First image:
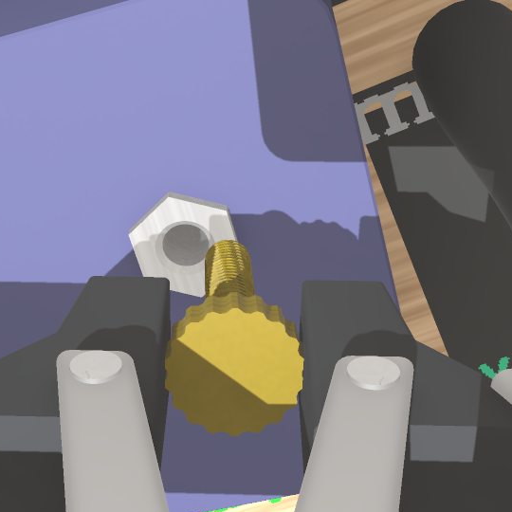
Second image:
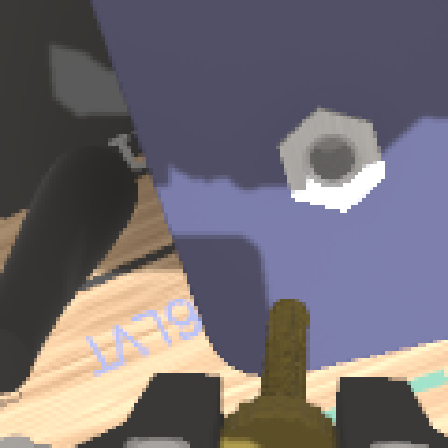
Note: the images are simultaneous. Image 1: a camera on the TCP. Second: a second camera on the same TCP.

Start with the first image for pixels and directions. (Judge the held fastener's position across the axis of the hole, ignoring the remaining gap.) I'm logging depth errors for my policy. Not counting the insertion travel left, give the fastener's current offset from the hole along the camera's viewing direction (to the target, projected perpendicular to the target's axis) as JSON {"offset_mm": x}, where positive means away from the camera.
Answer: {"offset_mm": -14.4}
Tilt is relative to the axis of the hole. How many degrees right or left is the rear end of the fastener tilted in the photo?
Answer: 2° right.
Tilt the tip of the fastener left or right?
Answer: Right
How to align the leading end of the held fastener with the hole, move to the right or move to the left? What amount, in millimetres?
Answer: 6.0 mm left
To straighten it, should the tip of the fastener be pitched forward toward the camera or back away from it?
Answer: The tip should be pitched forward toward the camera.
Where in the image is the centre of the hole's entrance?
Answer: [185, 248]
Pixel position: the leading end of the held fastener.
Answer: [227, 260]
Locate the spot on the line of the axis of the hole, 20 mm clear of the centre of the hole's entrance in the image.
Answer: [178, 313]
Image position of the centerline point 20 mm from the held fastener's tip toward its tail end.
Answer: [231, 324]
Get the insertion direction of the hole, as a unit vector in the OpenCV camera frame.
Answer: [0.04, -0.53, 0.84]
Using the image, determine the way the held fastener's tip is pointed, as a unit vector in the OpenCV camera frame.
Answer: [0.00, -0.42, 0.91]
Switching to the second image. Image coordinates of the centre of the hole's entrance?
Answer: [332, 161]
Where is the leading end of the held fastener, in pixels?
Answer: [289, 314]
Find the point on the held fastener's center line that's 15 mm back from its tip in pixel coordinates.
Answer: [284, 376]
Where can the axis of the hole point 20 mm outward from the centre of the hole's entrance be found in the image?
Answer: [338, 199]
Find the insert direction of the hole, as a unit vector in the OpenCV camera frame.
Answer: [0.04, -0.53, 0.84]
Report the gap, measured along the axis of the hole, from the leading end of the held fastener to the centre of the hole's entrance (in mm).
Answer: 30.1
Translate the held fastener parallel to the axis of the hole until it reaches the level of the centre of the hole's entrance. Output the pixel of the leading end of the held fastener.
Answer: [289, 239]
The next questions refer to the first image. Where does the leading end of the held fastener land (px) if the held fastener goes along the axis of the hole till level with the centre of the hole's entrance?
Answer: [230, 166]
